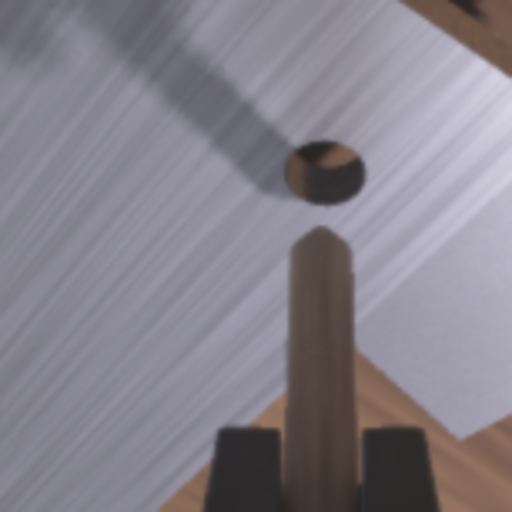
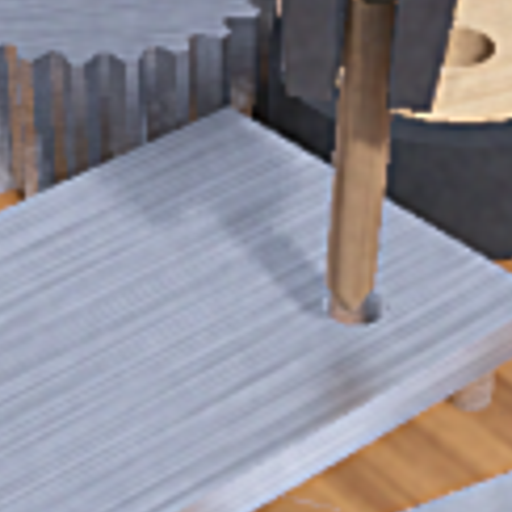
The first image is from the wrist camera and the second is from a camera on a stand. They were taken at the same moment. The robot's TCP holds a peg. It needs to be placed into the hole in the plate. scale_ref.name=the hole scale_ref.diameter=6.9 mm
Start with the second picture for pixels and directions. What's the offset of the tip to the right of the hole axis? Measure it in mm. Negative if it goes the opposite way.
-1

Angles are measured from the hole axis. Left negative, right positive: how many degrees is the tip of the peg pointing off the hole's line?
-2°

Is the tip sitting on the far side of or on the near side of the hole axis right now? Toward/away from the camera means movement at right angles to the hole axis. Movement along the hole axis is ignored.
near side

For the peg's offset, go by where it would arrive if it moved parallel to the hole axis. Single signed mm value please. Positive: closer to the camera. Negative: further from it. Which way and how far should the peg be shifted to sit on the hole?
-4
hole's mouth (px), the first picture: (325, 173)
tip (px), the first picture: (321, 233)
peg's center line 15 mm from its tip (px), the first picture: (321, 358)
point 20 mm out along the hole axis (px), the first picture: (316, 342)
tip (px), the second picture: (347, 306)
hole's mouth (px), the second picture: (354, 305)
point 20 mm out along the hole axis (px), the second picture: (362, 146)
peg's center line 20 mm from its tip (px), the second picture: (362, 143)
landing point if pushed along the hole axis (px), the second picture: (346, 327)
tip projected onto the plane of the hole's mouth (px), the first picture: (322, 211)

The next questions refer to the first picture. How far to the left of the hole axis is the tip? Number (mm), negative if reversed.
0
